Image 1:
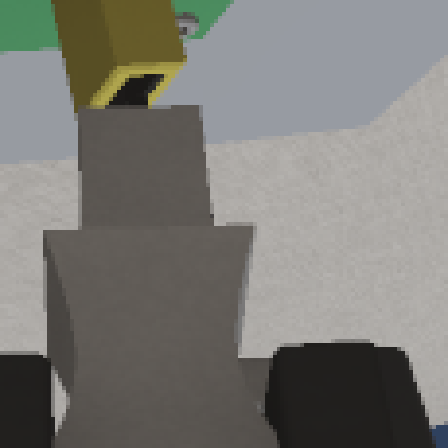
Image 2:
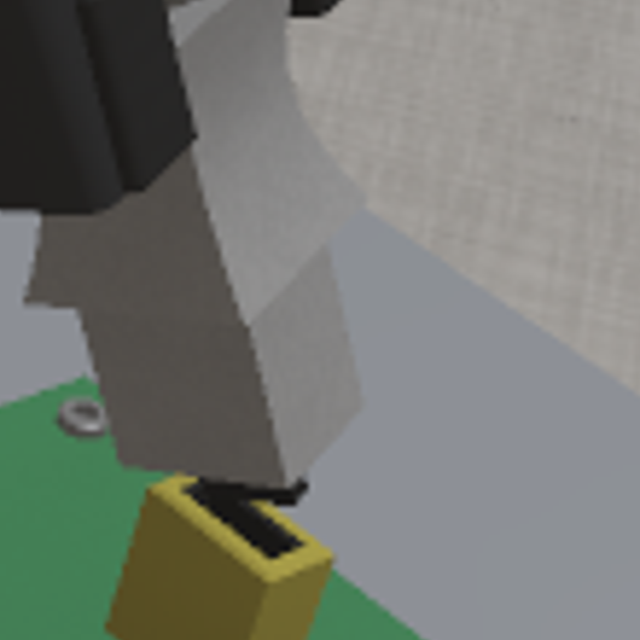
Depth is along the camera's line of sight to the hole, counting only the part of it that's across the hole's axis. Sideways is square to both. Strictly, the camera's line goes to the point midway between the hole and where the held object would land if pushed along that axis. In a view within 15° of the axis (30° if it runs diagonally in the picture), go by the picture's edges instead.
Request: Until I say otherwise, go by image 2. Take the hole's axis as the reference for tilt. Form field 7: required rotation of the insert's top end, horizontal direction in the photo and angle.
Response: Right, 26°
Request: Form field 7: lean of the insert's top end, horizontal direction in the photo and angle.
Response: Left, 26°
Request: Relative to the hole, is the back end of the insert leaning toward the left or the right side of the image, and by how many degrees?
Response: Toward the left side, 26 degrees
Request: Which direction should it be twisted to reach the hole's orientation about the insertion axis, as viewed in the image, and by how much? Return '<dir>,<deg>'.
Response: clockwise,14
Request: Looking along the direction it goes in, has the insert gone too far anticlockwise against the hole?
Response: Yes
